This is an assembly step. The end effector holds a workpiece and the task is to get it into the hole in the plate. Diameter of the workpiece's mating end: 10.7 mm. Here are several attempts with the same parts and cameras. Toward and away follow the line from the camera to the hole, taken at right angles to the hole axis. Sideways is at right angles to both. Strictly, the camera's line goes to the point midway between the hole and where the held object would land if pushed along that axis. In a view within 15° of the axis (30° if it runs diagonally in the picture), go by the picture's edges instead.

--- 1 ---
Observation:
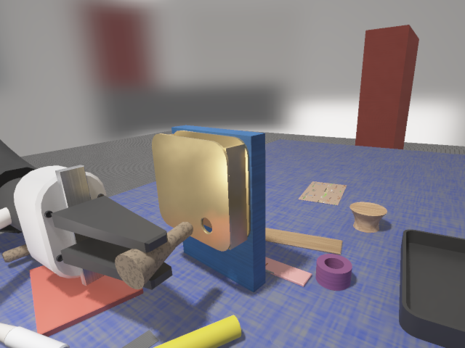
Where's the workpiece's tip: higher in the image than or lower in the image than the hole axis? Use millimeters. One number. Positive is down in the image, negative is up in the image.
-4.4
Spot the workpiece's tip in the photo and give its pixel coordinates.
(188, 227)
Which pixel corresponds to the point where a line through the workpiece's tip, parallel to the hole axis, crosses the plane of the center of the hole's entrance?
(204, 219)

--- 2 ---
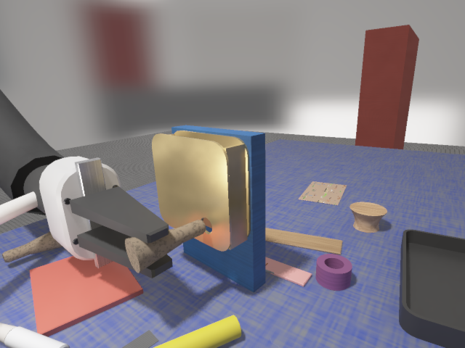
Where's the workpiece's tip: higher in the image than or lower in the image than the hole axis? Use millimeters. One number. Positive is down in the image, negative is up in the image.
-1.1
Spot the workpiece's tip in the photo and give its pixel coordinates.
(202, 225)
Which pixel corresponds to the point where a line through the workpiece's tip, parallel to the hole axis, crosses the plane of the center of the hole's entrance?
(206, 224)
